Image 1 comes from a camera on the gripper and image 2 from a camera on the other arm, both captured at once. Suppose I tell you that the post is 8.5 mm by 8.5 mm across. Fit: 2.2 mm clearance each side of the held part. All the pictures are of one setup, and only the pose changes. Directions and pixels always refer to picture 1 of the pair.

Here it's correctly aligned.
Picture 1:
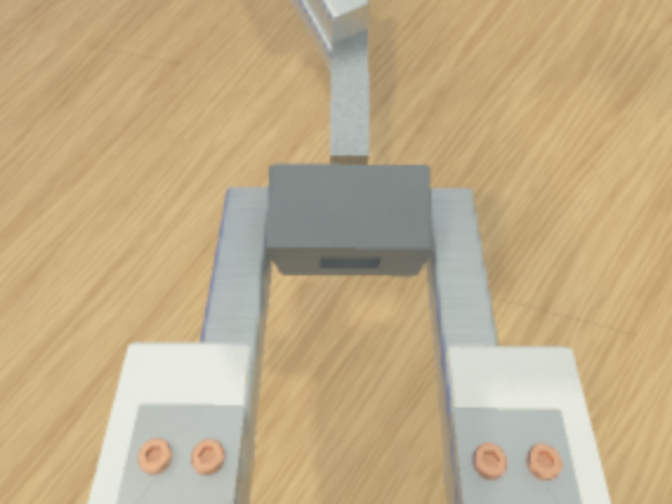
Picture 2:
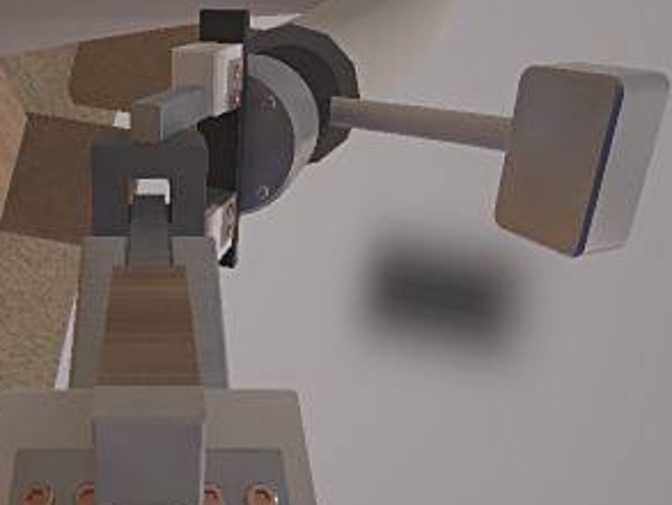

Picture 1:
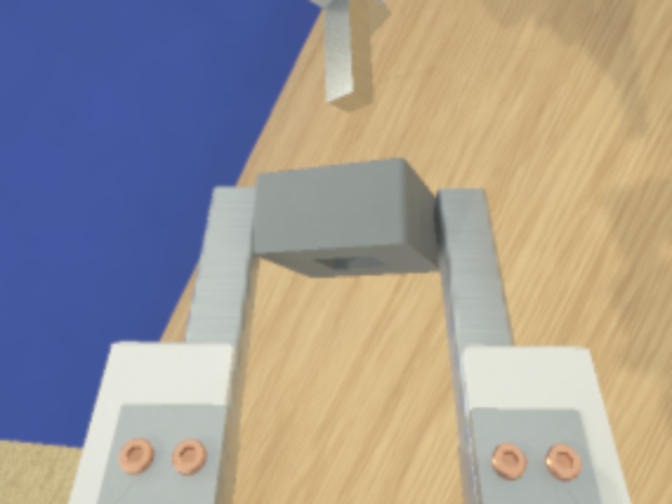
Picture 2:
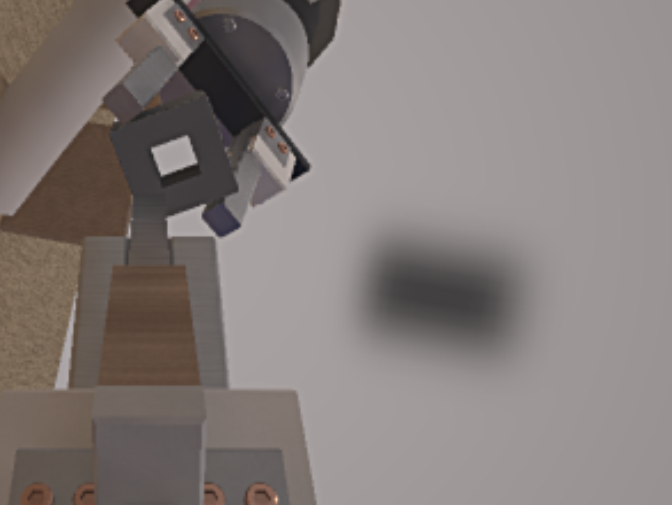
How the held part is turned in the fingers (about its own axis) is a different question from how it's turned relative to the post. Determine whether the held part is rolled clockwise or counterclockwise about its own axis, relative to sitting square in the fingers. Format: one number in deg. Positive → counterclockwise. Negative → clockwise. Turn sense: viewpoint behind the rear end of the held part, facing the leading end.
20
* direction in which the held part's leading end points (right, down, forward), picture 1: [0.01, -0.95, 0.32]
